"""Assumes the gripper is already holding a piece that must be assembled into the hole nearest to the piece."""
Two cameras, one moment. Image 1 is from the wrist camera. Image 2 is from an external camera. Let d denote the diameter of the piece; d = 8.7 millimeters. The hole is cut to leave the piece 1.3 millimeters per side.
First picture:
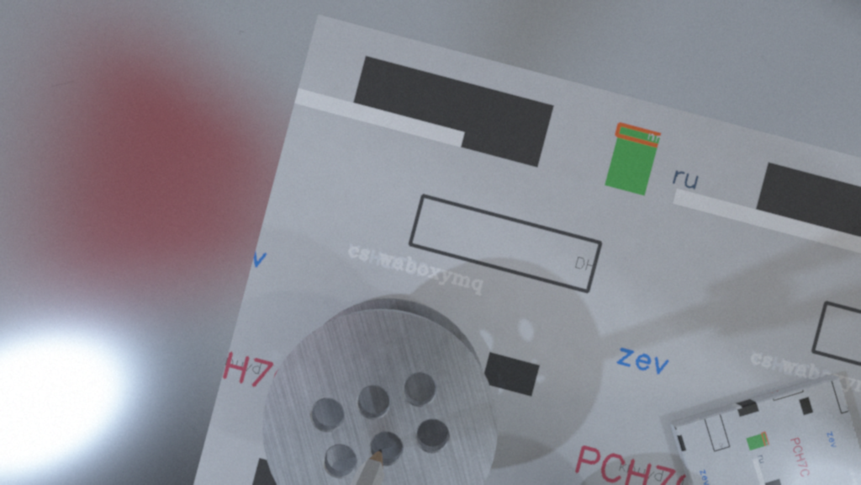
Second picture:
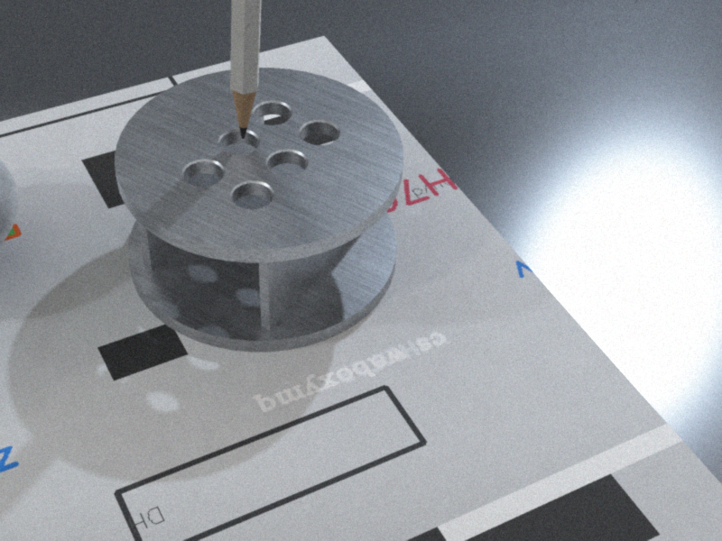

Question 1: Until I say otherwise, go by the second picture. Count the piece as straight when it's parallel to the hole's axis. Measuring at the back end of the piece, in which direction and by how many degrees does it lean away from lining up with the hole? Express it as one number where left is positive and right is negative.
-3°
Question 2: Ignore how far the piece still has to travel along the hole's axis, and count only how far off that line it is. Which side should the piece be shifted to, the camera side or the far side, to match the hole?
The camera side, 1.5 mm.
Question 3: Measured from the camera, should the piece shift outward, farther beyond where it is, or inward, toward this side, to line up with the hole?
Inward
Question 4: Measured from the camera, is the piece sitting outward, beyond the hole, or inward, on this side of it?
Outward
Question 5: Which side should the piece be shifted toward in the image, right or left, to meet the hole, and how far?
Left, 1.3 mm
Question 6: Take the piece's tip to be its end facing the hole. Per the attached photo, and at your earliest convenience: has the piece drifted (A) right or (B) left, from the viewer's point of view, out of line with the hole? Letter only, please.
A
